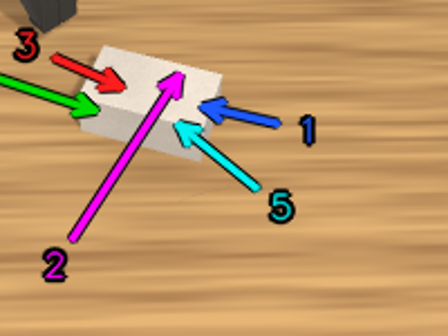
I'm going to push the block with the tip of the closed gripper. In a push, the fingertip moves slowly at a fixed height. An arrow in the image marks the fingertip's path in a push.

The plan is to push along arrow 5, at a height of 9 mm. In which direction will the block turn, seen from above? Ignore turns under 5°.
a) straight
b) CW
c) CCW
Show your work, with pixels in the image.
The push goes from (256, 187) to (179, 125).
In the image, it goes mostly left.
The center of mass is at (151, 102).
The push's line passes through the center of mass.
Pushing left, through the center of mass, slides it with almost no turn.
Answer: a
